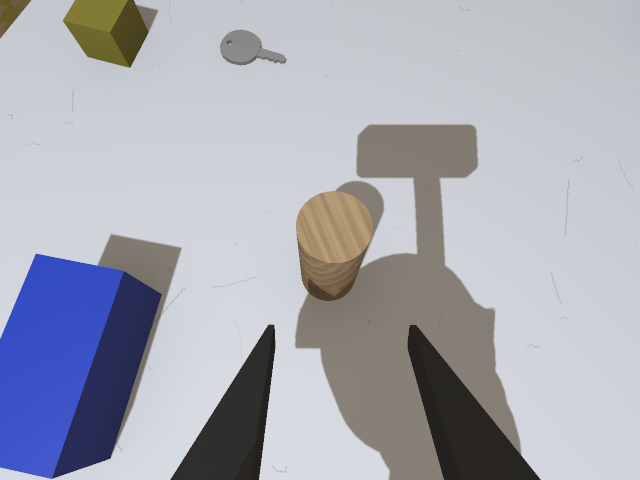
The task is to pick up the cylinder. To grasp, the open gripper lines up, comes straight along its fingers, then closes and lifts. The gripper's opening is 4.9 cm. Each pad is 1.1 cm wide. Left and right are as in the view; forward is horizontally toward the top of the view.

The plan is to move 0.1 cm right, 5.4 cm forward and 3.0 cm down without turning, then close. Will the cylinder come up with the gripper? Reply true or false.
true

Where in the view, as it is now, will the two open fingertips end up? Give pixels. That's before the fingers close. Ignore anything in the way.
(286, 225) and (390, 226)

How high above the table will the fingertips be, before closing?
6.3 cm
